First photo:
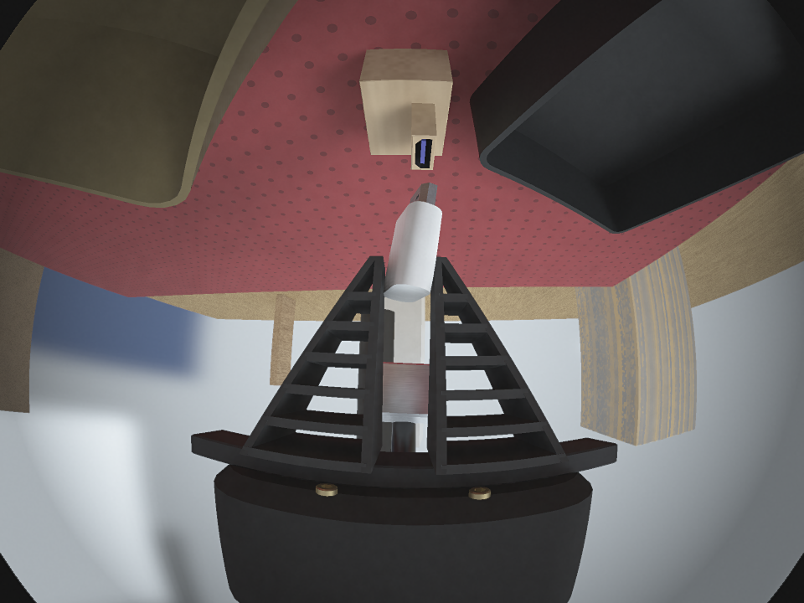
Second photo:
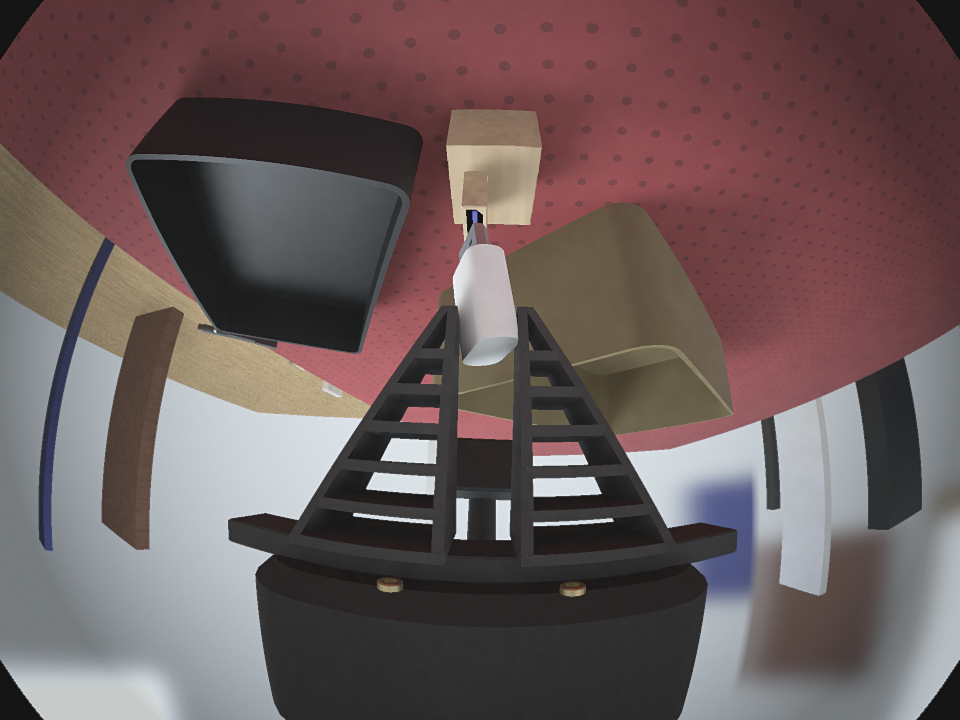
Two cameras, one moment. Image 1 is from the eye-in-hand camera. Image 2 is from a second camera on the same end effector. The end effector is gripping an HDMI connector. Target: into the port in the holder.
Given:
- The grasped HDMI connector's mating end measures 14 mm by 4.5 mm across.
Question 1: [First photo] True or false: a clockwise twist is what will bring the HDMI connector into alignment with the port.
False

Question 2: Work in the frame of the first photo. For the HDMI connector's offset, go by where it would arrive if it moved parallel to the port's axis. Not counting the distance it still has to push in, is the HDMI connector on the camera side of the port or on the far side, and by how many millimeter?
On the far side, 7 mm.

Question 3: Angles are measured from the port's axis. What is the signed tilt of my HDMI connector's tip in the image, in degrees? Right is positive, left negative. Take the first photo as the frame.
8°

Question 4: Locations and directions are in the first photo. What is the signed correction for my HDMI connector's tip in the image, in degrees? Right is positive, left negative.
-8°

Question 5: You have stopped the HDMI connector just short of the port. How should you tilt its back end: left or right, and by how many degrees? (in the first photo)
Right, 8°
